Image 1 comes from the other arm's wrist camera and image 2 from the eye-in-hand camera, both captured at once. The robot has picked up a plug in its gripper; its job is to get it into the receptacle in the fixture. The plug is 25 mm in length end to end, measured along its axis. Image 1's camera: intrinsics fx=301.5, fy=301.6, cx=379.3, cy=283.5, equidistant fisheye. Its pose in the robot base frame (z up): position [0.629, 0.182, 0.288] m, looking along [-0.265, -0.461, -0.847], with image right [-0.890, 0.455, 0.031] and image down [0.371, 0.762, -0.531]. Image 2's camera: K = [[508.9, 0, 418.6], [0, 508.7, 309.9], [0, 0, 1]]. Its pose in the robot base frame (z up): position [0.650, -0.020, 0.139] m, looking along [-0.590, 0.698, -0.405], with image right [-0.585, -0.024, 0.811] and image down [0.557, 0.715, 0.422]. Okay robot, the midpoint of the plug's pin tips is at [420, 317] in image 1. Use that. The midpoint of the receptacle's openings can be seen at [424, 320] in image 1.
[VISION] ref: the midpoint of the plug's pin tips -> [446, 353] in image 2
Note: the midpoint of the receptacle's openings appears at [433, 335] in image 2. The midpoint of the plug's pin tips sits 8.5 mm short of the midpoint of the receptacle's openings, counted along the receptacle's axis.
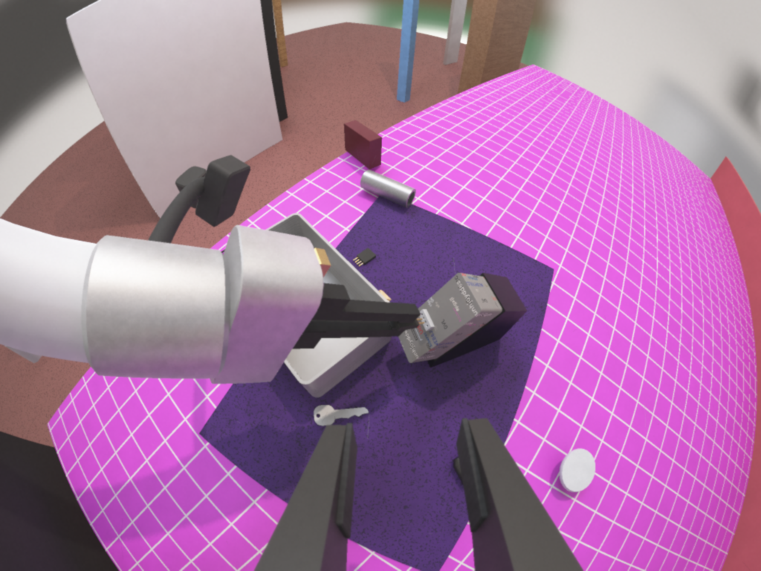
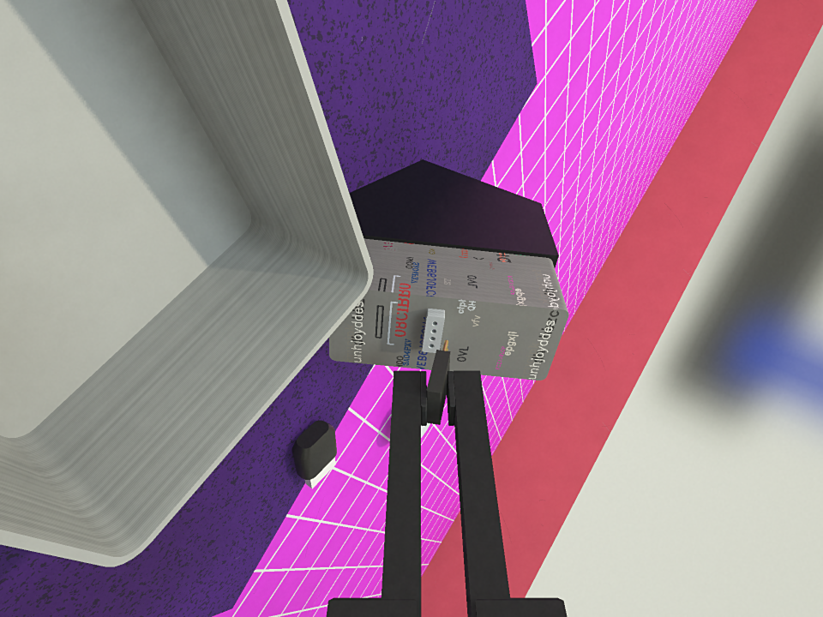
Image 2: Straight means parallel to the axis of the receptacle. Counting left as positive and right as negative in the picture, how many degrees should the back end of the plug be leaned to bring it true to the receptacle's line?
-9°
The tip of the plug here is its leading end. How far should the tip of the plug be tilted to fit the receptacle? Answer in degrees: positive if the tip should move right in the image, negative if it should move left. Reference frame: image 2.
-9°
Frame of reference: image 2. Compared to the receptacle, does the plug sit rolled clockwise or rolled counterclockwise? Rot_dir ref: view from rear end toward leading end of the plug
counterclockwise
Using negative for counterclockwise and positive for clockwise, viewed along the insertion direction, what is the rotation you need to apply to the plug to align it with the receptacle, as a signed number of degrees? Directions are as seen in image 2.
+6°
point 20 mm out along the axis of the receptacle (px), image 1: [406, 320]
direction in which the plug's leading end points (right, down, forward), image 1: [0.84, -0.04, 0.54]
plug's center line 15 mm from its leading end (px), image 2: [438, 384]
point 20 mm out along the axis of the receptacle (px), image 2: [432, 375]
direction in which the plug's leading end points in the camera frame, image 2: [0.19, -0.61, 0.77]
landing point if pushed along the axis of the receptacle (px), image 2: [445, 336]
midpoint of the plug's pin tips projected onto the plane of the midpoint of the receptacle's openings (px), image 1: [428, 317]
